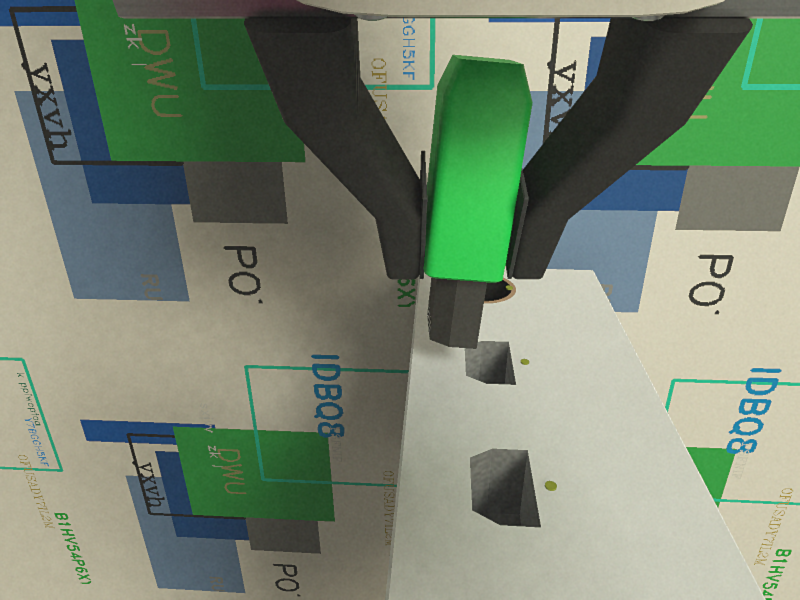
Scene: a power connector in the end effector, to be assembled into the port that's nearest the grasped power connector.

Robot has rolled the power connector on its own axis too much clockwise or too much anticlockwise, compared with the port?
anticlockwise

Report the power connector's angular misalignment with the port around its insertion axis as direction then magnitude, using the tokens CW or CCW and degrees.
CCW 4.1

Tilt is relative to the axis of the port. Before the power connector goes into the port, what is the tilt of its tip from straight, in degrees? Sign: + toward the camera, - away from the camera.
+3.0°

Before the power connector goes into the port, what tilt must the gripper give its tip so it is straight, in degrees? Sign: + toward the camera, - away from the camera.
-3.0°

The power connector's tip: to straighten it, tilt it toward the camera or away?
Away, by 3.0°.

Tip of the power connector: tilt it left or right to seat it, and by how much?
Right by 4.4°

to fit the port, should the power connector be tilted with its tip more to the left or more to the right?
right

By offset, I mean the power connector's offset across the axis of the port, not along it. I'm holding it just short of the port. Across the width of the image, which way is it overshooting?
To the left.

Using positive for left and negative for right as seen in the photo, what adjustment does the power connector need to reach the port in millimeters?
-9.1 mm

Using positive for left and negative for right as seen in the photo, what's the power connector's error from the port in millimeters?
+9.1 mm
